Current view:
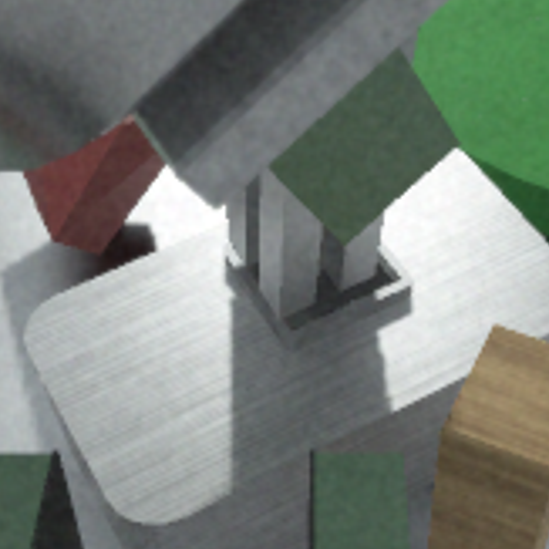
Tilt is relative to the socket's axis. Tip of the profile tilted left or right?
Left
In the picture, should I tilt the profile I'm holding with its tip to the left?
No
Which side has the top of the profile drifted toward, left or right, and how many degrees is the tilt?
Right, 5°
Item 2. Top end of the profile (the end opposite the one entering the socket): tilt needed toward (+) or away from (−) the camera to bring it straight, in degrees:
-8°
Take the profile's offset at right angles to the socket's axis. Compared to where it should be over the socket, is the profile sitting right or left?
left
